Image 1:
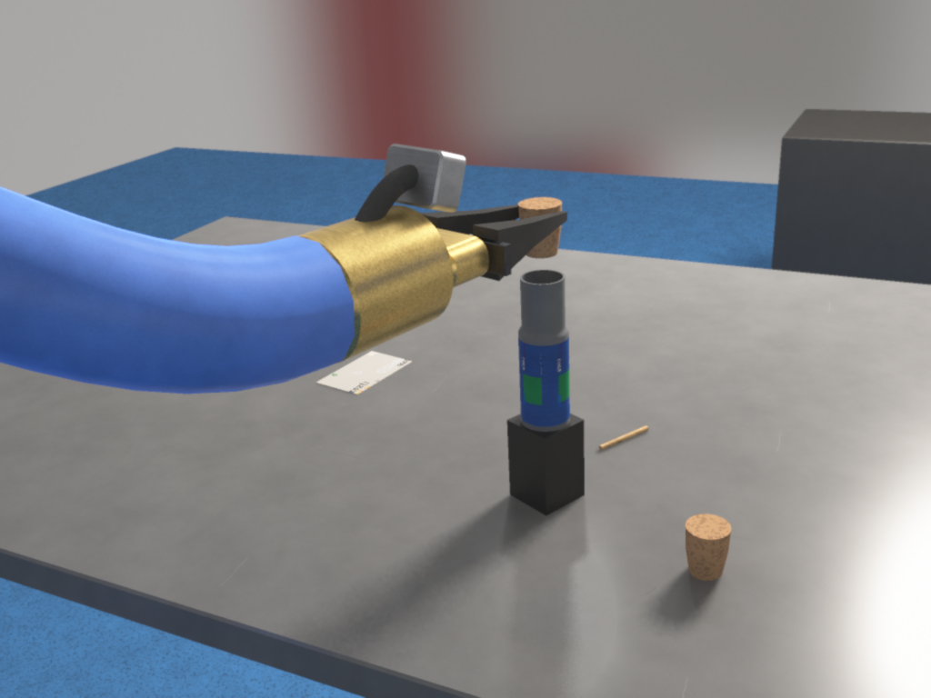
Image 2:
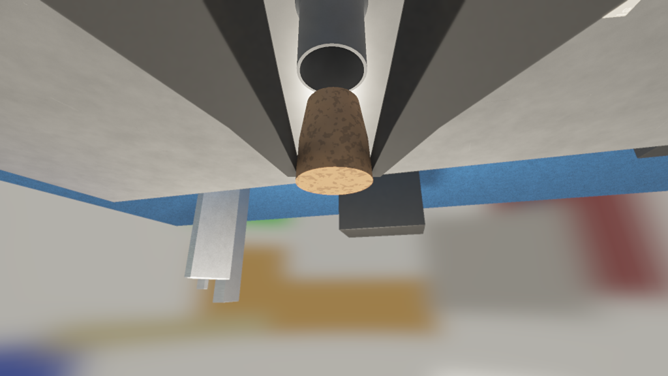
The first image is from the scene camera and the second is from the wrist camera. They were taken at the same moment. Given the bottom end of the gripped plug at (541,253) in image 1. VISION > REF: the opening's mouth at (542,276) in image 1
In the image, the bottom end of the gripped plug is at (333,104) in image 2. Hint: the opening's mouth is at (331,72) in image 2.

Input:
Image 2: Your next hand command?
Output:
It's lined up and straight, so push it straight in.
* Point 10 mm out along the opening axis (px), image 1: (542,263)
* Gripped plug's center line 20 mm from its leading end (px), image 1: (540,225)
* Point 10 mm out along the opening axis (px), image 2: (332,90)
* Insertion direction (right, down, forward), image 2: [-0.01, -0.94, 0.34]
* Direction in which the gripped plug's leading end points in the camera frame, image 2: [-0.01, -0.94, 0.34]
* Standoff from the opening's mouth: 17.2 mm
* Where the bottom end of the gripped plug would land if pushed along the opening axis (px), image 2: (332,72)
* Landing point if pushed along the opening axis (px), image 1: (541,276)
